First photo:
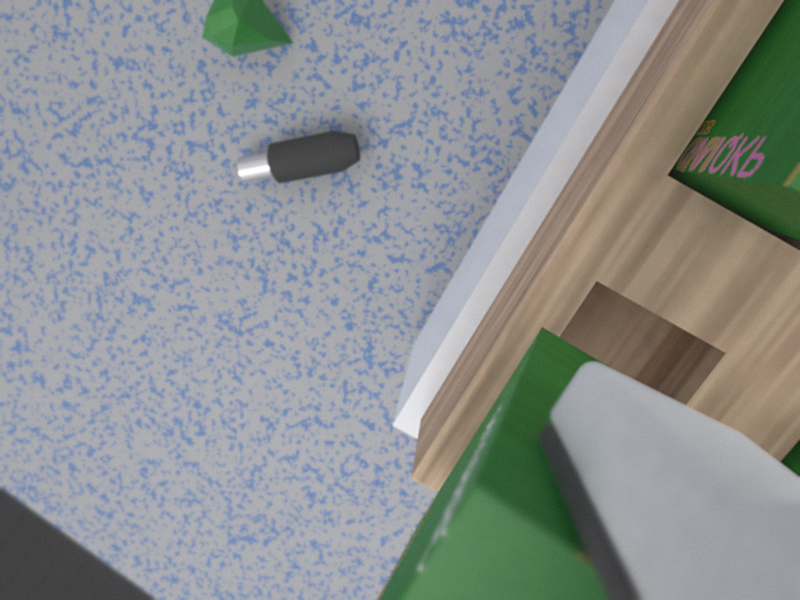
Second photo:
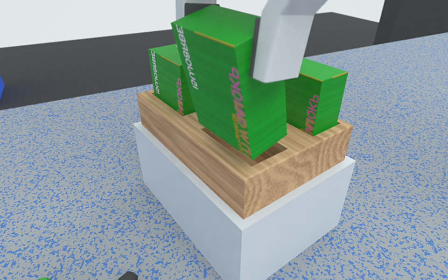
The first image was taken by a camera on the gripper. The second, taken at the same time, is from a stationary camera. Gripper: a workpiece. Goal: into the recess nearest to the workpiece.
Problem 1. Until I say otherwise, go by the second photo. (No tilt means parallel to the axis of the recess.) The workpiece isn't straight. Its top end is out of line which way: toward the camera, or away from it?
toward
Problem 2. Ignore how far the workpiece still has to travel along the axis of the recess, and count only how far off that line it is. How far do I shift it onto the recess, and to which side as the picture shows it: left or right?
1.2 mm to the right
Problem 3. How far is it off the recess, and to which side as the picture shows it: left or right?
1.2 mm to the left
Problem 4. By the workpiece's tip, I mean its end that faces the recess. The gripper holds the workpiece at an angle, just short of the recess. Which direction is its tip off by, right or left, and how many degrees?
Right, 9 degrees
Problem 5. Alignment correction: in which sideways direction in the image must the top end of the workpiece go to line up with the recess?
Right
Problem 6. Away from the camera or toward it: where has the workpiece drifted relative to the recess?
Toward it
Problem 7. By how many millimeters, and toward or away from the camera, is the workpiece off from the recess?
12.8 mm toward the camera.
